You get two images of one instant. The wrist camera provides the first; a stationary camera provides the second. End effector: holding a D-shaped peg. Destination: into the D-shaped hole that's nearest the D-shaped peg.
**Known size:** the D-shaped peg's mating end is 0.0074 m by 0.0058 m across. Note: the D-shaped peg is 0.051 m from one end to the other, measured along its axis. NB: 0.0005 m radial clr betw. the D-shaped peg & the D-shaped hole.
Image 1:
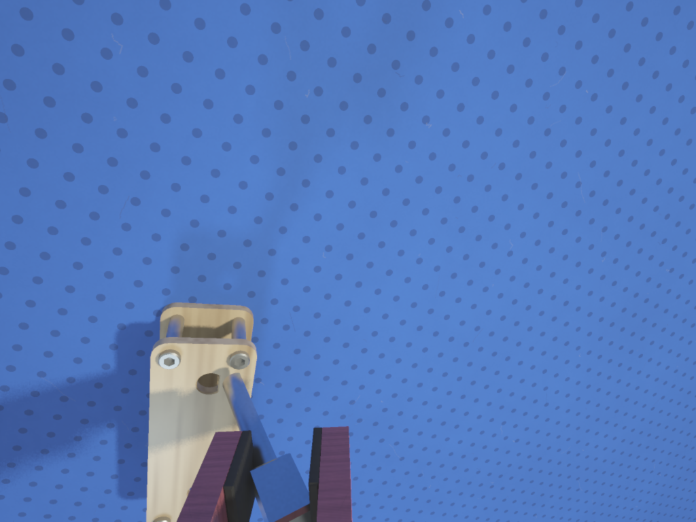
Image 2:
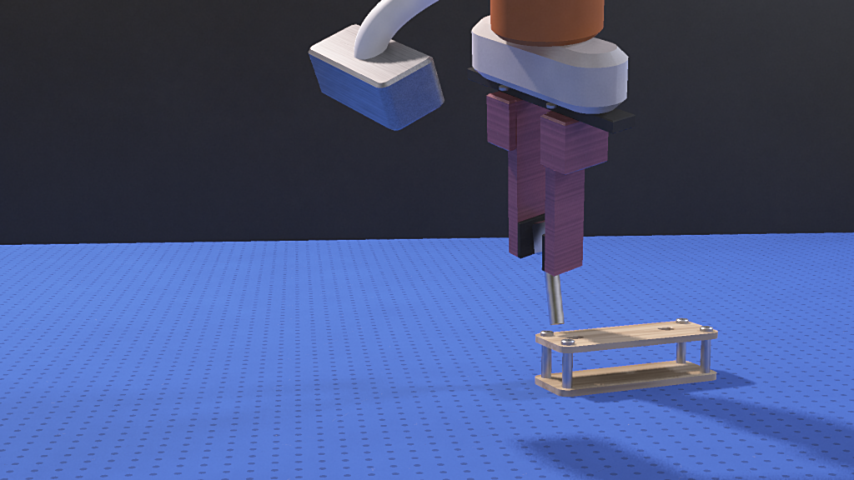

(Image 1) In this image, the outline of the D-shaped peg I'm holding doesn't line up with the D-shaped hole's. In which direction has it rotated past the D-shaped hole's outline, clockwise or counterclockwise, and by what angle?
Counterclockwise, 14°.
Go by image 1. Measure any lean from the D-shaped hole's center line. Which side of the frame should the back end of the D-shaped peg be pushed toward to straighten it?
Left
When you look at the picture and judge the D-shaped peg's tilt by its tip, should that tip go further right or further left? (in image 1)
The tip should go further right.
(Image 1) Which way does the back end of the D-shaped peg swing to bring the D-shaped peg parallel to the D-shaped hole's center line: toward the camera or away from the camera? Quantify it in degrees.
1° toward
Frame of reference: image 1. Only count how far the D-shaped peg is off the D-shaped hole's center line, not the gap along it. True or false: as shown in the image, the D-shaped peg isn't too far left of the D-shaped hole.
True
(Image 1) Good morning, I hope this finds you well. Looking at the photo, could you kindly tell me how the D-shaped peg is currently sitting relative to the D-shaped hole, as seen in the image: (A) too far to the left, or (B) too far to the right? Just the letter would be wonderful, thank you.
B
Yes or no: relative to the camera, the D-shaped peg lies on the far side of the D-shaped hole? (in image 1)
No
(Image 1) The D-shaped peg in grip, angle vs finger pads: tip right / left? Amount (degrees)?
27° left
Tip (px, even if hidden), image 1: [233, 381]
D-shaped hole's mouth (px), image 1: [210, 384]
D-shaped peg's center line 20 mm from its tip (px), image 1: [253, 427]
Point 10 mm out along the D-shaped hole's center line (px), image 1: [208, 406]
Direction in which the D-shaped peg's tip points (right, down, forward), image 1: [-0.48, -0.45, 0.75]
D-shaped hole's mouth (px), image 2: [574, 337]
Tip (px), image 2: [557, 324]
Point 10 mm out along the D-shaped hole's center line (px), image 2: [574, 316]
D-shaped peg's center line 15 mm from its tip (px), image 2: [554, 294]
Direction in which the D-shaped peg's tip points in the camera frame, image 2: [0.09, 0.99, -0.10]
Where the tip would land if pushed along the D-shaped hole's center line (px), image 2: [557, 335]
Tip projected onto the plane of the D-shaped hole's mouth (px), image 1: [233, 370]
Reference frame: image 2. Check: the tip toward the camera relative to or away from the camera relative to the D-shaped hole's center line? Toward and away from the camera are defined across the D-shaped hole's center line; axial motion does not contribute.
Away
